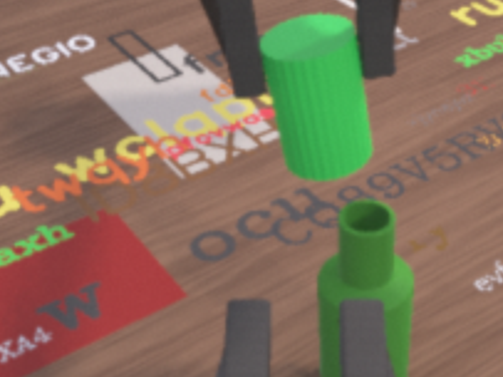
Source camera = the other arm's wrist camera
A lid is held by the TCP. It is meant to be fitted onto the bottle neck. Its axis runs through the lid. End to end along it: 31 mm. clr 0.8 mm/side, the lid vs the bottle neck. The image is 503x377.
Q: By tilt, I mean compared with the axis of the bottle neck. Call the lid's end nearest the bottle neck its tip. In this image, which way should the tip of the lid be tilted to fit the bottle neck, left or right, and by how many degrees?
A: Left, 8 degrees
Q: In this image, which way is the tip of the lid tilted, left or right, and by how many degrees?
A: Right, 8 degrees
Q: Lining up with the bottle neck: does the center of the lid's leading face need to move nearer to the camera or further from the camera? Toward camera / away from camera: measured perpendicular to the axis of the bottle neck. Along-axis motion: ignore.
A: Nearer
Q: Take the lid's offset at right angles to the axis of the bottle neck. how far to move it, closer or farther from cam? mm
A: closer, 7.1 mm
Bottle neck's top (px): (366, 216)
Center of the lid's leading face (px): (328, 154)
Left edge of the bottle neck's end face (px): (337, 216)
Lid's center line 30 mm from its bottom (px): (307, 39)
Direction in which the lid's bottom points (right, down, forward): [0.17, 0.75, 0.63]
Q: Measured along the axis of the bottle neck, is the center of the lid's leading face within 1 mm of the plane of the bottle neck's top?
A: No
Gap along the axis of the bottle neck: 13.2 mm
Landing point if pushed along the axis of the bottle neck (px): (329, 198)
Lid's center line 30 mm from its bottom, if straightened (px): (326, 39)
